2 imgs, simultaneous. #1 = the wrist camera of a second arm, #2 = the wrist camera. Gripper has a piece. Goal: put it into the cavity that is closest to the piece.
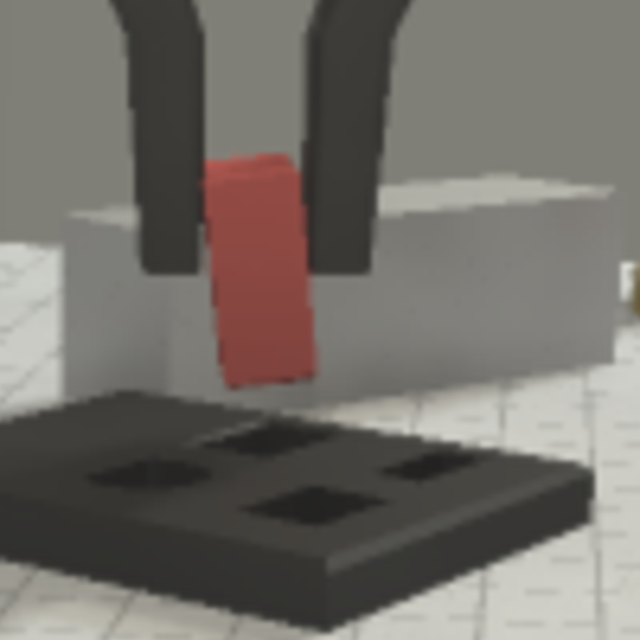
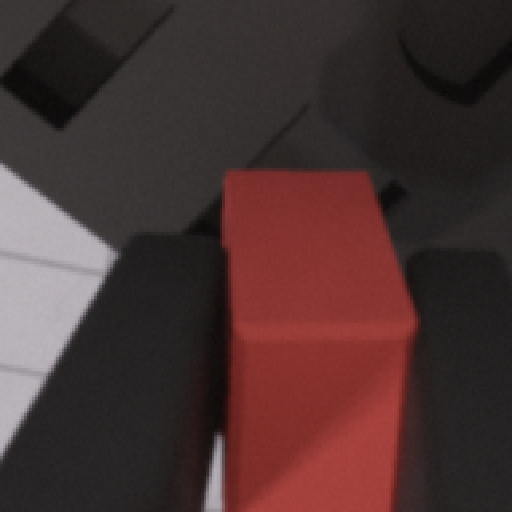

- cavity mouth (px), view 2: (295, 216)
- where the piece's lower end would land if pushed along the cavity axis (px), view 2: (295, 216)
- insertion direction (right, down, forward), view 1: [0.00, 0.95, 0.31]
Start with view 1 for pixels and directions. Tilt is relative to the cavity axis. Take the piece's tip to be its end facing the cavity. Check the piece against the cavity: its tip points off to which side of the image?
Right
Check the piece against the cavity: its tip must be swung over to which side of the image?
Left
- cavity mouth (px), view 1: (266, 437)
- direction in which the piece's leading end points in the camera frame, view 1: [0.12, 0.94, 0.31]
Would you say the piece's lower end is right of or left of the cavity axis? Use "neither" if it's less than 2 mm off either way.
neither
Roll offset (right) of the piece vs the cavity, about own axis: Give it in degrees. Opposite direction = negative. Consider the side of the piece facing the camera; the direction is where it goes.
+39
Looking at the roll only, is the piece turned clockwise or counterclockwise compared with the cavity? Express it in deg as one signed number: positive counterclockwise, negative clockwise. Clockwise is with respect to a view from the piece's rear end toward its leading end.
+39
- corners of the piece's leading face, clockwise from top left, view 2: (235, 175), (355, 177), (343, 333), (228, 336)
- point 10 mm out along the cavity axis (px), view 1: (267, 362)
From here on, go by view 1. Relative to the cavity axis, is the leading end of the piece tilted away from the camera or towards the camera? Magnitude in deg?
away, 1 degree
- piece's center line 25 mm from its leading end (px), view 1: (248, 178)
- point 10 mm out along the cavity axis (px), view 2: (290, 265)
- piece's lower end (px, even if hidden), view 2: (291, 257)
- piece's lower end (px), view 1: (267, 373)
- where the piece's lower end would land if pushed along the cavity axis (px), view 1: (266, 437)
